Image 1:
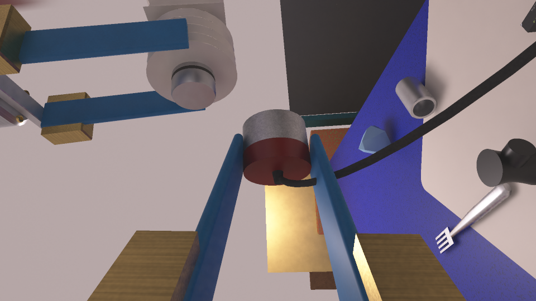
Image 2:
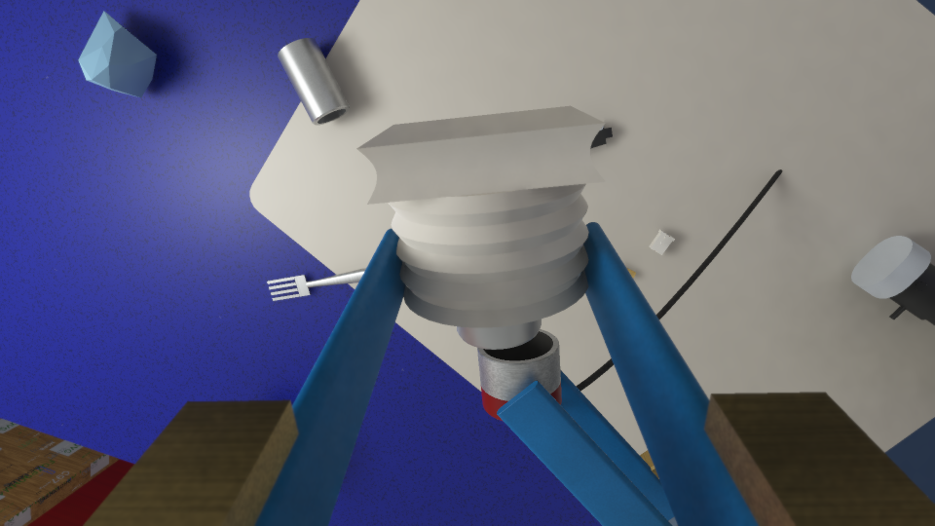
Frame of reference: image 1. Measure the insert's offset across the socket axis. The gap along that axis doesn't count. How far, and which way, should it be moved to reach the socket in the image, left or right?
48 mm right

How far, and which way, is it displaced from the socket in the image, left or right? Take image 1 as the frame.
48 mm left

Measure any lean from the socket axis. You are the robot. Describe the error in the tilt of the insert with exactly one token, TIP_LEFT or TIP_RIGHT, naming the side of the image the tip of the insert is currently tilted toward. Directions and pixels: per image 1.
TIP_RIGHT

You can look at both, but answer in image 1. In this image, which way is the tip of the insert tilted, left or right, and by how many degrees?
Right, 5 degrees

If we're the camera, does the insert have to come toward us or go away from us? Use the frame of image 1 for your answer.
toward us

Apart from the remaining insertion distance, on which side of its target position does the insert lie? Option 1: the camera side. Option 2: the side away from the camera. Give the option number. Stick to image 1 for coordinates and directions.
2

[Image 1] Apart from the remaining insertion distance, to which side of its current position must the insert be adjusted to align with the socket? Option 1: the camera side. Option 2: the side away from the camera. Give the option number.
1
